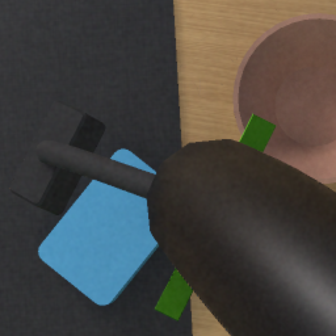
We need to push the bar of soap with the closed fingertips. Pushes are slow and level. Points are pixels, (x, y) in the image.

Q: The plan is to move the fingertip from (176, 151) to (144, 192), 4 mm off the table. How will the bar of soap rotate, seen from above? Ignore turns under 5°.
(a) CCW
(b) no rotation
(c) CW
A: b
